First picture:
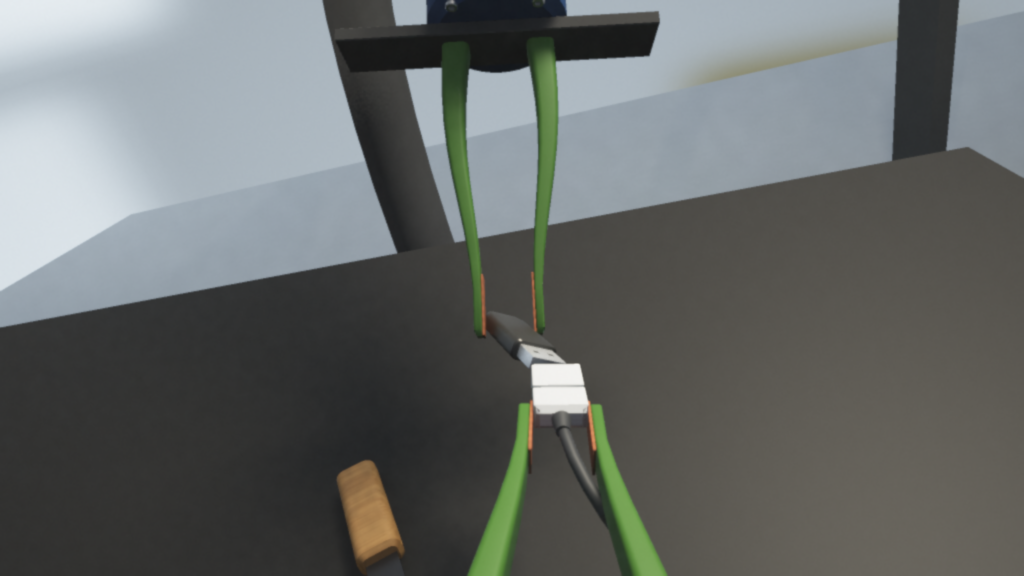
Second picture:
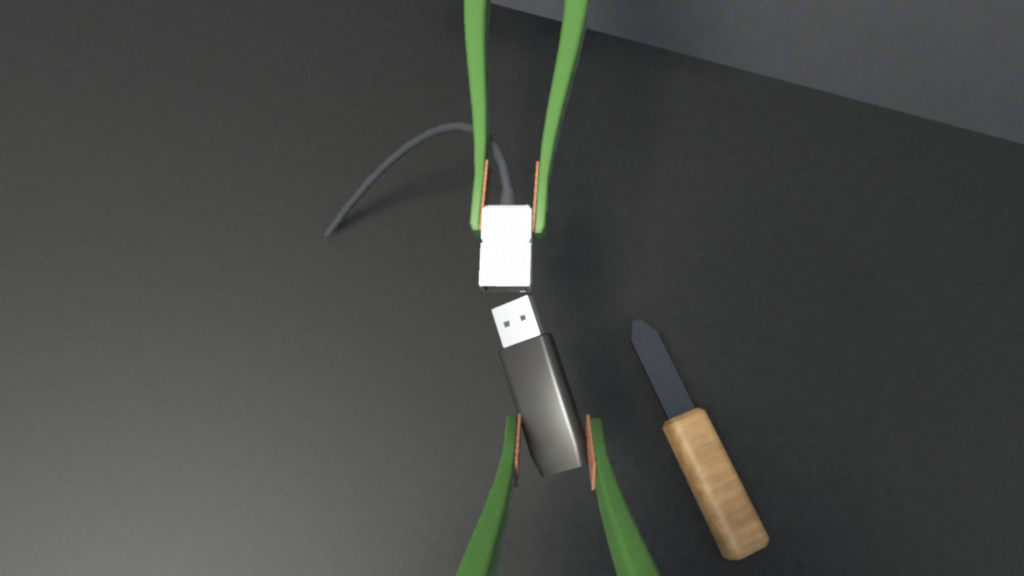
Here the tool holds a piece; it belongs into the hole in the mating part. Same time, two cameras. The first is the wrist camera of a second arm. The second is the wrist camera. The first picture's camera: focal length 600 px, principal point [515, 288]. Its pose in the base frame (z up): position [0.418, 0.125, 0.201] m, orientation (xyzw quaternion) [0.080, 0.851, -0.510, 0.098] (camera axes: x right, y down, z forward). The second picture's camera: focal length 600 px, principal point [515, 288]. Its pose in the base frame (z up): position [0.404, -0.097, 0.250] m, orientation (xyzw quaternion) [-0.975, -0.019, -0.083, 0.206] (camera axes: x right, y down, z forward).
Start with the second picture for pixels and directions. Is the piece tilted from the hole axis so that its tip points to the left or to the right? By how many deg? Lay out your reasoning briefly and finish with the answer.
Tip at [511, 302]
30 mm back along its center line: [544, 402]
If it were straight, that would be at [508, 407]
The difference has a component of 35.5 px to the right
At about 3.59 px/mm, that's 35.5 / 3.59 = 9.9 mm
Its back end leans asin(9.9 / 30) = 19° that way, so its tip points to the left
Answer: 19° left

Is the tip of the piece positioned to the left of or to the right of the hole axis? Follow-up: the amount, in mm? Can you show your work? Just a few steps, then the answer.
Tip at [511, 302], hole at [505, 288]
Gap along the axis ≈ 4.3 mm
Pushed straight in, it lands at [512, 288]
Its miss has a component of 7.0 px to the right
Scale that way ≈ 3.41 px/mm
Offset = 7.0 / 3.41 = 2.1 mm
Answer: 2.1 mm right

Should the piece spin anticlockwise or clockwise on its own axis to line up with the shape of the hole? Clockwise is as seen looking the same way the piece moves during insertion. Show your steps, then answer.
Across its tip, its midline runs from [494, 309] to [530, 295]
Matched to the hole, that would run from [492, 309] to [531, 296]
So it's rolled about 20° anticlockwise
Answer: clockwise

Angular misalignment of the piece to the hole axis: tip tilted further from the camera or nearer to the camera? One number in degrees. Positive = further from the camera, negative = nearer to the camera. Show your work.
If it were straight, the piece would be seen about 76° from end-on
It's seen about 80° from end-on
Its back end leans 80 - 76 = 4° further from the camera, so its tip points nearer to the camera
Answer: -4

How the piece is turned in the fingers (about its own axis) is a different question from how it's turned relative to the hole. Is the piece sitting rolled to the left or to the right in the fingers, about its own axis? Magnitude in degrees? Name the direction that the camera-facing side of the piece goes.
22° left
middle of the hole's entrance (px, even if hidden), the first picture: [555, 374]
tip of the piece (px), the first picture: [547, 366]
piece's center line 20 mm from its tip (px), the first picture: [526, 345]
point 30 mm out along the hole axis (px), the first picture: [550, 334]
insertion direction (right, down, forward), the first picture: [0.00, 0.34, -0.94]
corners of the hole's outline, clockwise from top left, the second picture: [483, 286], [525, 286], [526, 291], [485, 290]
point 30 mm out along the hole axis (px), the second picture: [502, 391]
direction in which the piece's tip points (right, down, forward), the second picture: [-0.30, -0.93, 0.20]
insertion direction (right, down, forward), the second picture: [0.03, -0.96, 0.27]
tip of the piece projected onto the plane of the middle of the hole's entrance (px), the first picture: [548, 372]

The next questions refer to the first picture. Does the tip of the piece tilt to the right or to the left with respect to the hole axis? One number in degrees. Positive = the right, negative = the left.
19

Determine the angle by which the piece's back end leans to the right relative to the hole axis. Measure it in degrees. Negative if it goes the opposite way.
-19
